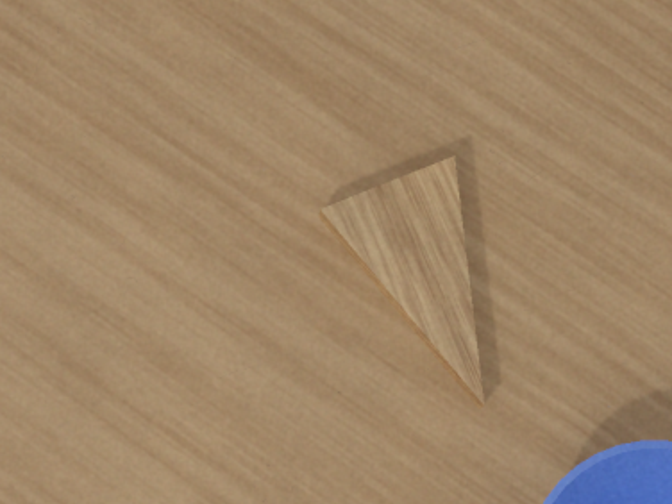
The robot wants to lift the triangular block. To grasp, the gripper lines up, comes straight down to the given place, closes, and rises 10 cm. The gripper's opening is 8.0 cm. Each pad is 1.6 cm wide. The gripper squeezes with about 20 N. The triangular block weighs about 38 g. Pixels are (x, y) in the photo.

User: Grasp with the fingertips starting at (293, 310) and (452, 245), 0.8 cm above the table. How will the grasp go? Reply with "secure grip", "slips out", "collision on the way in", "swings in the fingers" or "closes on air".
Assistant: collision on the way in
